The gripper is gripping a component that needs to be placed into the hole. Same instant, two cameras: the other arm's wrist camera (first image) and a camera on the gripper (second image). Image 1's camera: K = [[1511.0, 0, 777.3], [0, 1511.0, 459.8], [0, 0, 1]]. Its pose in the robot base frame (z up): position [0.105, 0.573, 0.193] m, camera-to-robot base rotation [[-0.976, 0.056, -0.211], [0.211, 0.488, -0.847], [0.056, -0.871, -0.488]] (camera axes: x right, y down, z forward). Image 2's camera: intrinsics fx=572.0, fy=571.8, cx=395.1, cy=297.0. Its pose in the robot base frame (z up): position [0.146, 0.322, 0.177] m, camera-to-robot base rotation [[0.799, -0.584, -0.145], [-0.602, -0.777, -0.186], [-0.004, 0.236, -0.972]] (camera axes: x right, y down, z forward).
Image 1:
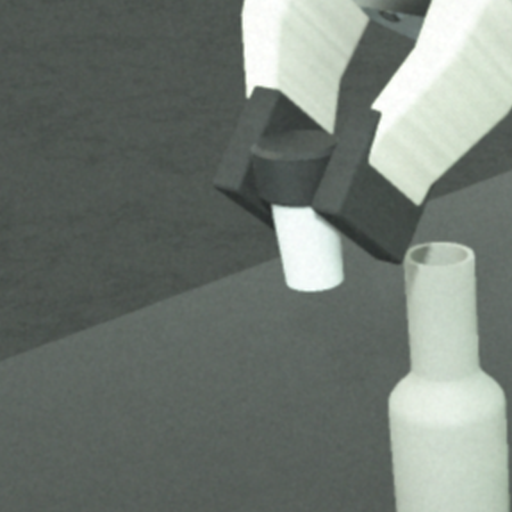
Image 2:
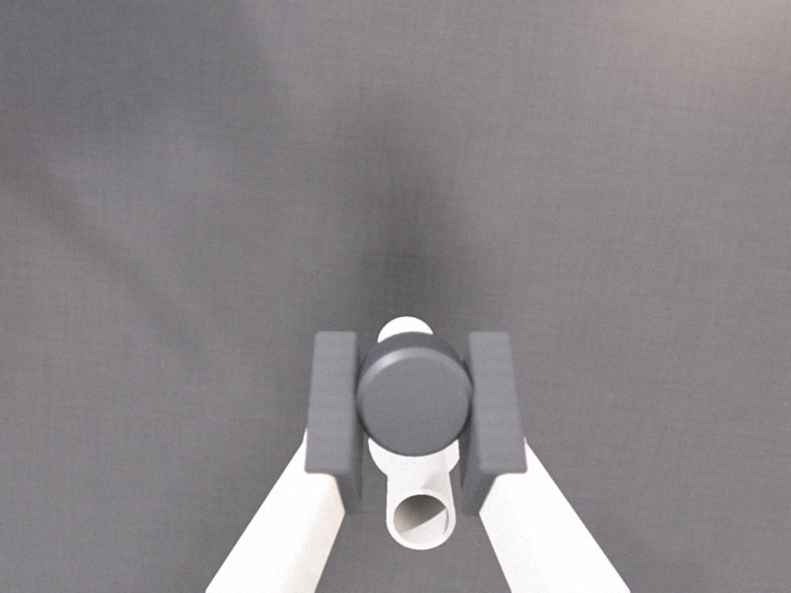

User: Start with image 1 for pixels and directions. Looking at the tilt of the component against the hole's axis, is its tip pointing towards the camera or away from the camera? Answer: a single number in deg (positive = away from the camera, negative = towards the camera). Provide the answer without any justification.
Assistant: -1
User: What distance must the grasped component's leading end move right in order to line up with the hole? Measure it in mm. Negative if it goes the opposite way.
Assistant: 24.6
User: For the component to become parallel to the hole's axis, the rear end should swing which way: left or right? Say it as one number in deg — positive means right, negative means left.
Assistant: 1
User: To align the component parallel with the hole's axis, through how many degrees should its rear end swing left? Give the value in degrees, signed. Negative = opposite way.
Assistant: -1
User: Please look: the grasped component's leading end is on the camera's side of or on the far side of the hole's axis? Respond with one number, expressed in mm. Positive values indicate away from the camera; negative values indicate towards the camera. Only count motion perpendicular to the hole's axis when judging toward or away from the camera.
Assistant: -35.7
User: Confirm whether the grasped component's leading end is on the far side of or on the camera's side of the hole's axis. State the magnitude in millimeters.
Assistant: 35.7 mm to the camera's side
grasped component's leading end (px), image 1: (315, 280)
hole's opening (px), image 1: (438, 255)
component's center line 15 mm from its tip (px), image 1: (305, 204)
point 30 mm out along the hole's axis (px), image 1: (431, 119)
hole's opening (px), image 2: (421, 519)
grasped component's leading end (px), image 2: (406, 344)
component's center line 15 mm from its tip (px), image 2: (410, 374)
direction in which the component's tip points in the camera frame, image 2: [-0.03, -0.24, 0.97]
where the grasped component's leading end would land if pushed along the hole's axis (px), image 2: (405, 328)
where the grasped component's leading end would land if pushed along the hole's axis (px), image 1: (320, 329)
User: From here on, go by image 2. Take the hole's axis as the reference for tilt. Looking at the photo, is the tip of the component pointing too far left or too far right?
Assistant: It's pointing too far left.
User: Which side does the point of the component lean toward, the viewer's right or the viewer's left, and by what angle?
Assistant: The viewer's left, 2°
